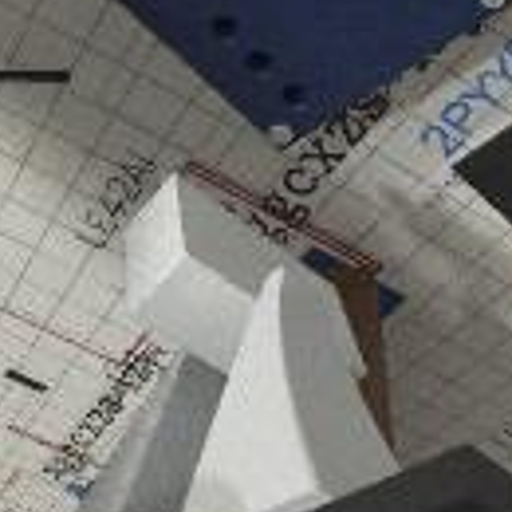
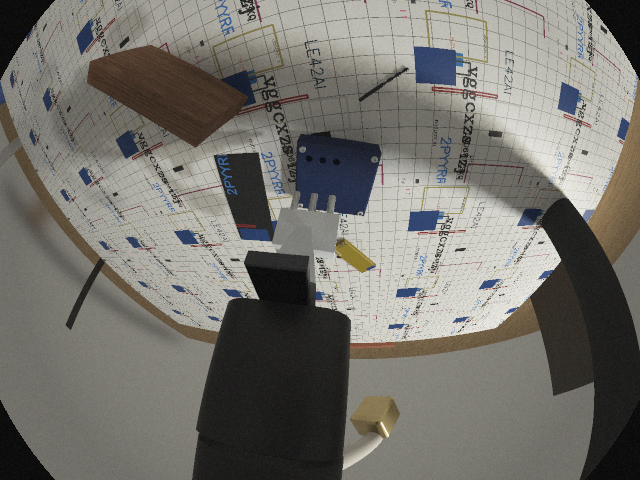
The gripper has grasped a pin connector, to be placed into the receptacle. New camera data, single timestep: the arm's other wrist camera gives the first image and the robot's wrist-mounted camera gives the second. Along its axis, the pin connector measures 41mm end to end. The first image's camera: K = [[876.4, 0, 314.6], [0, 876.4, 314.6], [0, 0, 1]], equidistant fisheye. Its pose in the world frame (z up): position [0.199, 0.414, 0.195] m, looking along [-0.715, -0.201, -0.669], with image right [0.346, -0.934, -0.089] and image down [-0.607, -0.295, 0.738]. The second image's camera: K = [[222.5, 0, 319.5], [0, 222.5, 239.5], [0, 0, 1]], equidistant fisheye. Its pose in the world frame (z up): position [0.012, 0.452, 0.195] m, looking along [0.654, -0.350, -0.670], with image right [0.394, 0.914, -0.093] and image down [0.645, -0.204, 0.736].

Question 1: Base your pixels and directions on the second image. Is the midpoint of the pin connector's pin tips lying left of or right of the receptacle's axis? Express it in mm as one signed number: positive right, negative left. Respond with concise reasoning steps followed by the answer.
Leading end at [314, 194], receptacle at [322, 160]
Gap along the axis ≈ 51.7 mm
Pushed straight in, it lands at [321, 160]
Its miss has a component of 1.0 px left
Scale that way ≈ 1.16 px/mm
Offset = 1.0 / 1.16 = 0.9 mm
Final answer: -0.9
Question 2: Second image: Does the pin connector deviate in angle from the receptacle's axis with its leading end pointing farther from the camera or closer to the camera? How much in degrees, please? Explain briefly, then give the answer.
If it were straight, the pin connector would be seen about 37° from end-on
It's seen about 57° from end-on
Its rear end leans 57 - 37 = 20° farther from the camera, so its leading end points closer to the camera
Final answer: 20° closer
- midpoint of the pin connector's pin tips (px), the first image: [223, 212]
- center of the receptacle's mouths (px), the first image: [259, 64]
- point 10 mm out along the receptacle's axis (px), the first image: [253, 87]
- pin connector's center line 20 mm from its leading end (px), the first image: [236, 269]
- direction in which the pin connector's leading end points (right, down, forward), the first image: [-0.19, -0.58, 0.79]
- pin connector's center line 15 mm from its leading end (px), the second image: [310, 213]
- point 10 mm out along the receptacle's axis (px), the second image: [321, 166]
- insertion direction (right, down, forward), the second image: [0.09, -0.74, 0.67]
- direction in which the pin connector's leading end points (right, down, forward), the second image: [0.15, -0.91, 0.38]
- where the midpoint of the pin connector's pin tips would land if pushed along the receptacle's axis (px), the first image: [260, 67]
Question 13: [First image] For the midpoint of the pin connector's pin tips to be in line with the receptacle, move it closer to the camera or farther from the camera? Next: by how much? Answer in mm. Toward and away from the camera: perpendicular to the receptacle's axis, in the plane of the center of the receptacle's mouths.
0.8 mm closer
